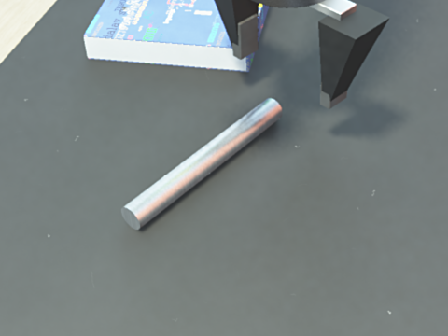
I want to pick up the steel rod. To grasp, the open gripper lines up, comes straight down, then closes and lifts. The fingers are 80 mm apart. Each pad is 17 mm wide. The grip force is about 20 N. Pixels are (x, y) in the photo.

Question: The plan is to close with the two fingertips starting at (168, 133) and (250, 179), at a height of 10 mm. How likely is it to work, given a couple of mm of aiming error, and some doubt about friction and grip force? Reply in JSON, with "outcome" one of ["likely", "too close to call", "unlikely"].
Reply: {"outcome": "too close to call"}
